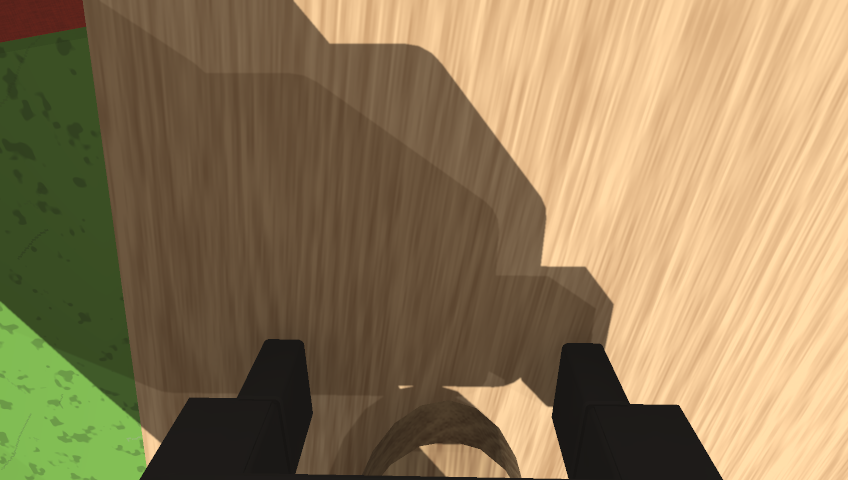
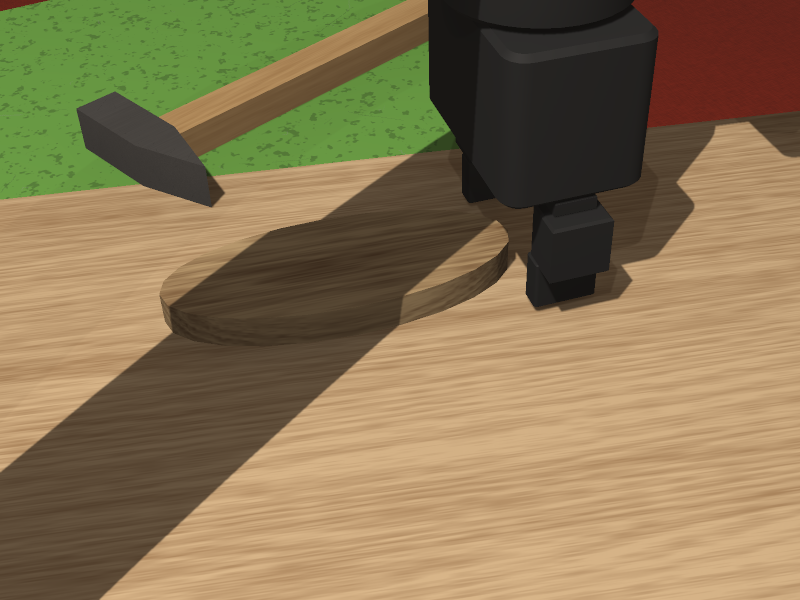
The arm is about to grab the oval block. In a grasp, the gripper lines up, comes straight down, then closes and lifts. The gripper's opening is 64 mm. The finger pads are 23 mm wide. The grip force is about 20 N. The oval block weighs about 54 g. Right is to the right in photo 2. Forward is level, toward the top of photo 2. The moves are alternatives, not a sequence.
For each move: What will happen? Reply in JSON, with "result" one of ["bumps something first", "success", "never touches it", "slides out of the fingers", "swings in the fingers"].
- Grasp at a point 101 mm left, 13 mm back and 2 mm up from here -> {"result": "bumps something first"}
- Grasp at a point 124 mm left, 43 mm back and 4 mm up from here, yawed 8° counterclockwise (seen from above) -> {"result": "success"}
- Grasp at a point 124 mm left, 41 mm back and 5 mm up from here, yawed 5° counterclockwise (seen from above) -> {"result": "success"}
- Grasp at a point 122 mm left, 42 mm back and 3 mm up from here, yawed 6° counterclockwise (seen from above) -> {"result": "success"}
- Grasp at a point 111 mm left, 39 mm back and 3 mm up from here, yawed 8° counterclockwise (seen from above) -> {"result": "success"}
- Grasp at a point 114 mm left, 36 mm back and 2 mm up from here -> {"result": "success"}
